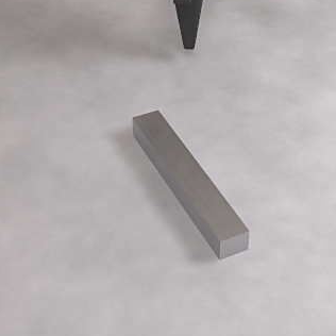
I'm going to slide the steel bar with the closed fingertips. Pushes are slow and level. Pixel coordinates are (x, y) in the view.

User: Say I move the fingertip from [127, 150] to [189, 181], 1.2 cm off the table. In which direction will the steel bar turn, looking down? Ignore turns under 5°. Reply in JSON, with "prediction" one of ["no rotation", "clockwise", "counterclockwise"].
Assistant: {"prediction": "clockwise"}
